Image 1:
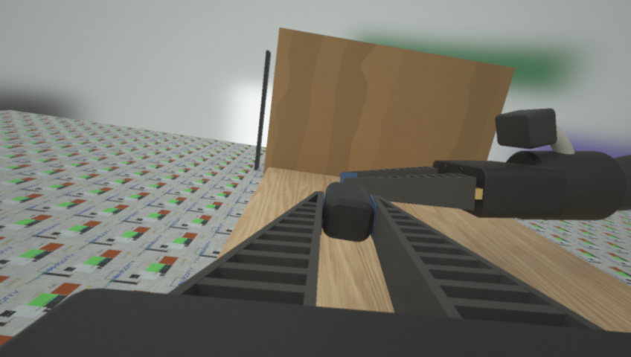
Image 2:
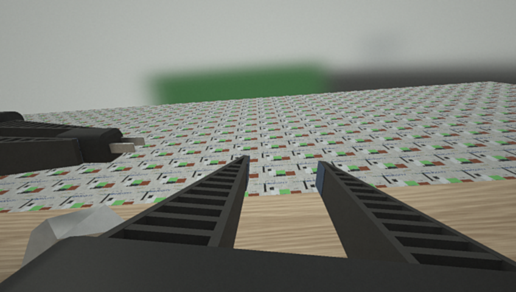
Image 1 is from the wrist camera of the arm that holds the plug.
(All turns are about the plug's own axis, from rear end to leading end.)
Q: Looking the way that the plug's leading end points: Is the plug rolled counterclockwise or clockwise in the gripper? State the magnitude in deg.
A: 5.0° clockwise

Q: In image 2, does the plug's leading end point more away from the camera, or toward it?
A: toward

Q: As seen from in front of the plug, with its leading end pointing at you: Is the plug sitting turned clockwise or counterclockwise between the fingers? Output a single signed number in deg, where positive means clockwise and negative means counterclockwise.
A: -5.0
